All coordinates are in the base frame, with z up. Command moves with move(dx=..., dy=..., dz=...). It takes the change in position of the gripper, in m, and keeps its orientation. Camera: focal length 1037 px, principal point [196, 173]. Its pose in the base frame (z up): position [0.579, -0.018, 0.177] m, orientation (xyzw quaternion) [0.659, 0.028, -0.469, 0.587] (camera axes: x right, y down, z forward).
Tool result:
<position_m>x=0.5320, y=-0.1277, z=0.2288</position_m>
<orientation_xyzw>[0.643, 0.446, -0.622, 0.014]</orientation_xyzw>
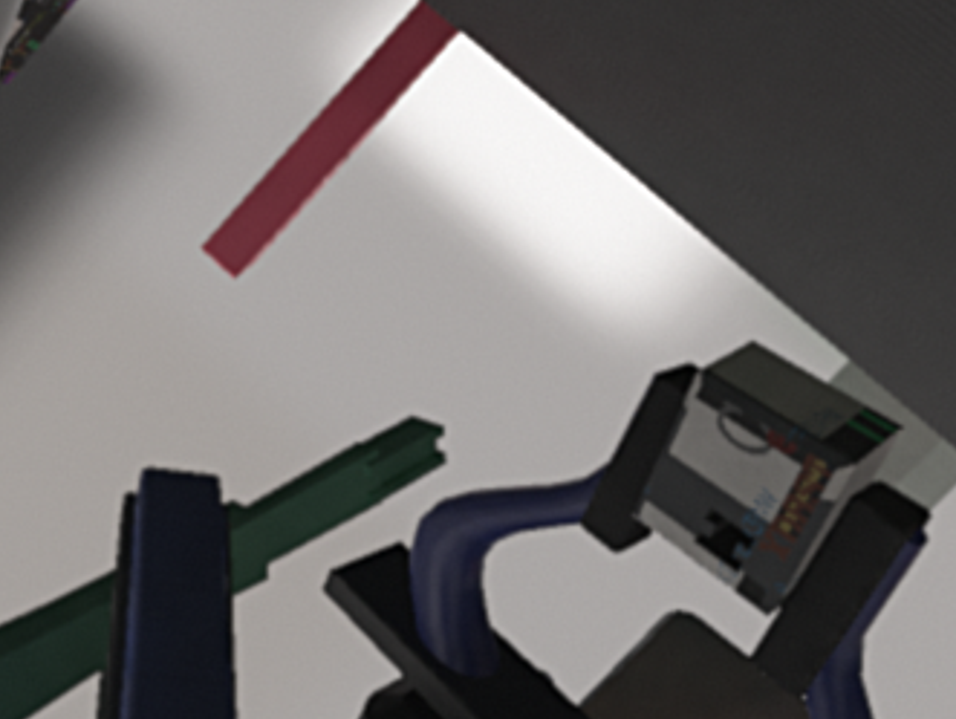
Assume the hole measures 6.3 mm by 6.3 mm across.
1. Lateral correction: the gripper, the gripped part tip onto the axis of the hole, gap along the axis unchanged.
move(dx=0.0329, dy=0.0039, dz=-0.0056)
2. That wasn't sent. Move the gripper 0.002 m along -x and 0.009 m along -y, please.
move(dx=-0.0020, dy=-0.0090, dz=0.0000)
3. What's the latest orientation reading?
[0.643, 0.446, -0.622, 0.014]
